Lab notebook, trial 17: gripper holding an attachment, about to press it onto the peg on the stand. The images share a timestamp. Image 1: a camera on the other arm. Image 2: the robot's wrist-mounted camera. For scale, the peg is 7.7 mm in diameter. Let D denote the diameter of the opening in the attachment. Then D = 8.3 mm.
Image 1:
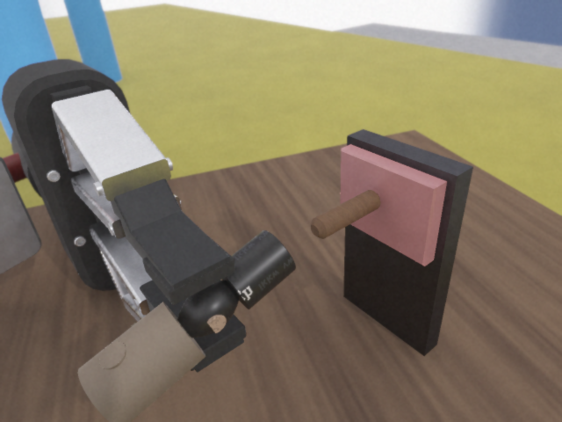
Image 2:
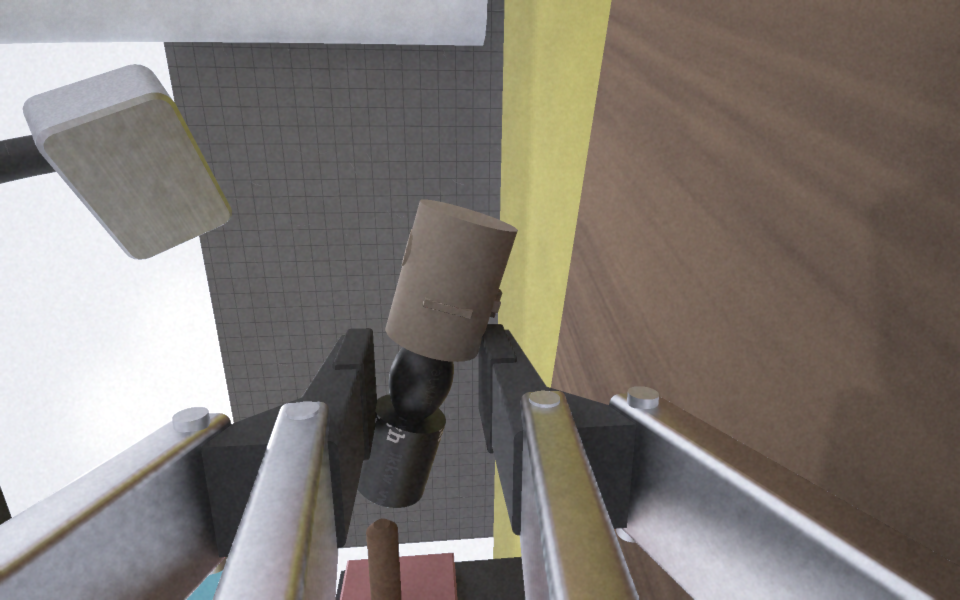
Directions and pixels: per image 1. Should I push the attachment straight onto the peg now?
Not yet. Tilt the attachment's back end 11° up in the image and 13° towards the camera, pivoting on its leading end. Move the attachment 3.9 mm towards the camera. Then guide it straight on.
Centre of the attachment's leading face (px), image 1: (279, 249)
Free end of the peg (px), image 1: (314, 230)
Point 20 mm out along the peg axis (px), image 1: (266, 256)
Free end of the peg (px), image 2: (381, 524)
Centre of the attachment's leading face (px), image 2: (389, 484)
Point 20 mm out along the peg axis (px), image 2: (377, 451)
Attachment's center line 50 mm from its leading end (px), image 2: (448, 285)
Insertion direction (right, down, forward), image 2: [0.00, 0.96, 0.28]
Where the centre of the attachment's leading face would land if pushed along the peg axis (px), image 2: (392, 531)
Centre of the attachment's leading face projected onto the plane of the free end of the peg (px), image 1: (309, 233)
